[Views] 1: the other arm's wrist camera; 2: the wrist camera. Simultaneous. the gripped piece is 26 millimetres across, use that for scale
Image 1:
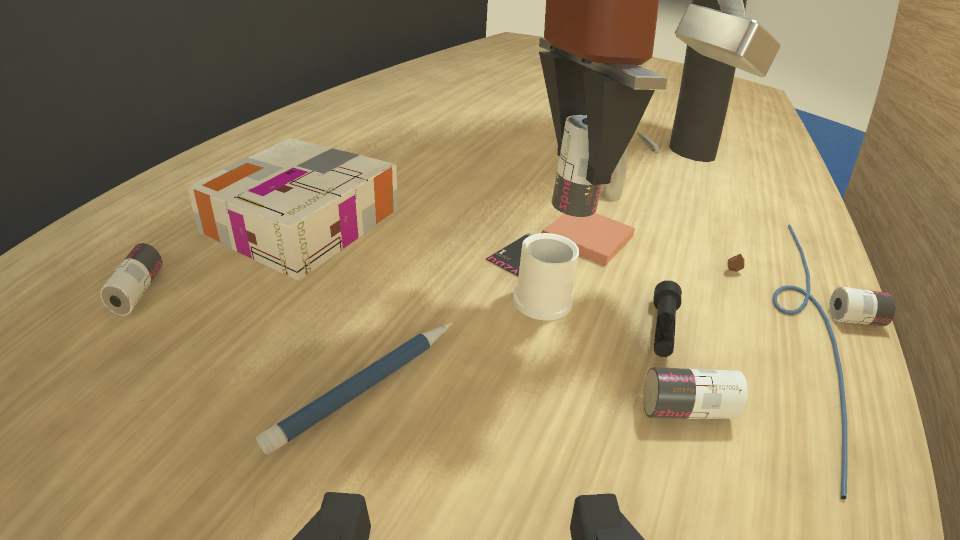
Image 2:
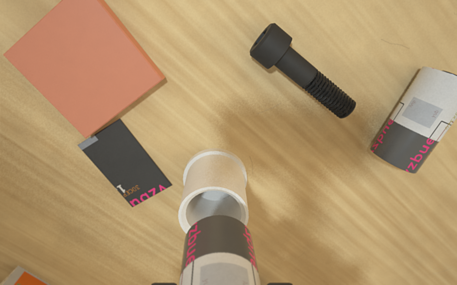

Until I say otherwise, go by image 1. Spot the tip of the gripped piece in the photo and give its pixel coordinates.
[573, 205]
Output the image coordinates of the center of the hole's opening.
[550, 248]
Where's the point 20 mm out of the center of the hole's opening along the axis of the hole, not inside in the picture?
[555, 218]
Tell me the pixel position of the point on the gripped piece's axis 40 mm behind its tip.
[587, 140]
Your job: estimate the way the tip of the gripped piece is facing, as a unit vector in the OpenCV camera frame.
[-0.09, 0.80, 0.59]
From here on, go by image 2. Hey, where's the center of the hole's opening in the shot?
[213, 216]
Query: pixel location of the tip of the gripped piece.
[218, 242]
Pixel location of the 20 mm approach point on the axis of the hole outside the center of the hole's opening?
[212, 245]
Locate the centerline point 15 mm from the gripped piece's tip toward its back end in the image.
[219, 272]
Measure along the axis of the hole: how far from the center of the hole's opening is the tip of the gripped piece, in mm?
29 mm
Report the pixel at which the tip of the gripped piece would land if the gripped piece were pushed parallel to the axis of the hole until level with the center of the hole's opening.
[219, 200]
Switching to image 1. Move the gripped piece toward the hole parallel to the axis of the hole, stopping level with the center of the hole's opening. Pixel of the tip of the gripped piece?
[566, 248]
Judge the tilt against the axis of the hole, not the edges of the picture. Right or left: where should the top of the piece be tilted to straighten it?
left
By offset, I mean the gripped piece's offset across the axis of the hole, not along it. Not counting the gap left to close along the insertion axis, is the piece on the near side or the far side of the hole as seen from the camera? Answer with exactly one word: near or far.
far
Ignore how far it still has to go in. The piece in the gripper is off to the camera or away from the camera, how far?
Away from the camera, 2 mm.
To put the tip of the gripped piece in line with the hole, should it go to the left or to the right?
left
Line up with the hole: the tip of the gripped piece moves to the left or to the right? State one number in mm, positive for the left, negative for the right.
10
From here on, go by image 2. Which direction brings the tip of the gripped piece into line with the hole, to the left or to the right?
left
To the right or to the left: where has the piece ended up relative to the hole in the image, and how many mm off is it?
To the right, 2 mm
